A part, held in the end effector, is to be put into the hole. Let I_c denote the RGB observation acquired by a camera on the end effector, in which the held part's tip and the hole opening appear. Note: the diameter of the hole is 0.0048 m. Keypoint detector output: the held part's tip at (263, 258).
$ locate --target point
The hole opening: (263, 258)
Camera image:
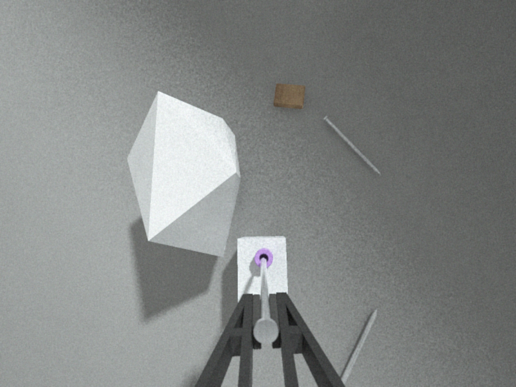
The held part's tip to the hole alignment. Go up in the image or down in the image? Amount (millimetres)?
1 mm down

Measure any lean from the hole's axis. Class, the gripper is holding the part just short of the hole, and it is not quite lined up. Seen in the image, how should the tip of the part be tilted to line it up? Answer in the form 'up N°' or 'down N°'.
down 12°

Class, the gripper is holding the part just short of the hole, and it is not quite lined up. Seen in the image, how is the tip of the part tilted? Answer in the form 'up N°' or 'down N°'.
up 12°

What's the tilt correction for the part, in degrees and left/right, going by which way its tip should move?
3° right

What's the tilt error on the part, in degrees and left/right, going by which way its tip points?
3° left
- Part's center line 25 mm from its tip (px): (264, 280)
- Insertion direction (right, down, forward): [0.07, 0.16, 0.99]
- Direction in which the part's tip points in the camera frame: [0.01, -0.05, 1.00]

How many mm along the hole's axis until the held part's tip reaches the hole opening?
Can't tell exactly from nearly end-on: about 0 to 6 mm. A side view would settle it.
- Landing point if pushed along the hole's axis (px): (263, 257)
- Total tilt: 12°
